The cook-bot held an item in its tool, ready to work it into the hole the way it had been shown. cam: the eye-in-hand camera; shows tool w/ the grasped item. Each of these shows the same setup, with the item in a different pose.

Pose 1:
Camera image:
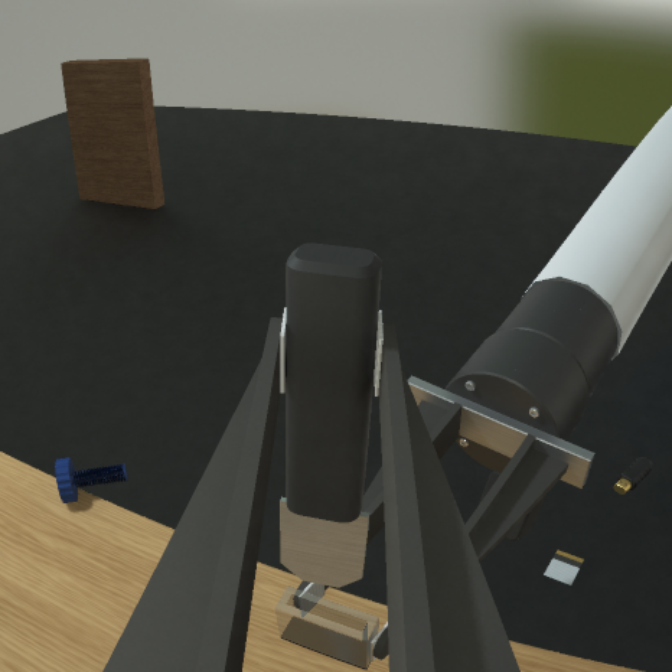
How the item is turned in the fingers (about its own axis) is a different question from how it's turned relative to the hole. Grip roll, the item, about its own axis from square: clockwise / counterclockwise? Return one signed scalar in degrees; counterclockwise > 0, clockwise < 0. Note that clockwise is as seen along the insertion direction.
-11.3
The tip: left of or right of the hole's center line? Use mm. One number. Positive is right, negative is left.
-1.1
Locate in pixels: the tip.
[320, 583]
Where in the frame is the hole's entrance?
[326, 612]

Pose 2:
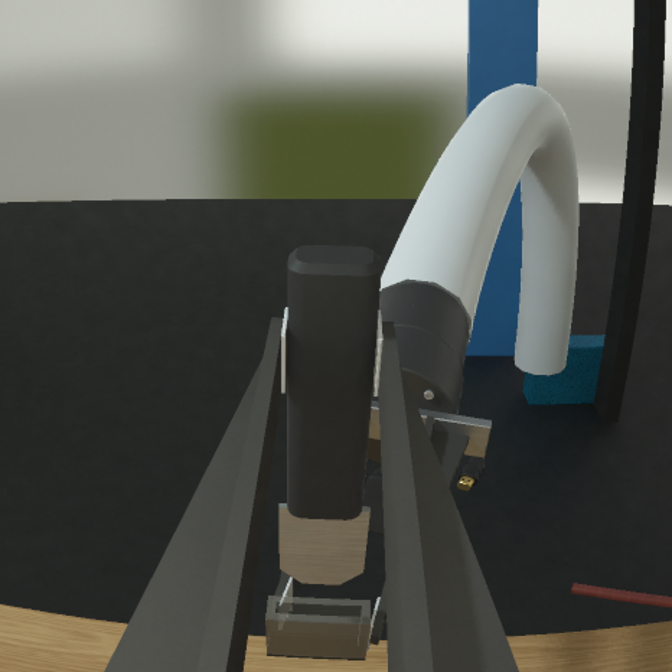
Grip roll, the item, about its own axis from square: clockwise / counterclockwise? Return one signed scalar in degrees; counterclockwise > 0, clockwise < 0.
0.0
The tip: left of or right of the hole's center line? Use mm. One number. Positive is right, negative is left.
0.1
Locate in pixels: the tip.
[320, 583]
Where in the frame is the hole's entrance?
[318, 609]
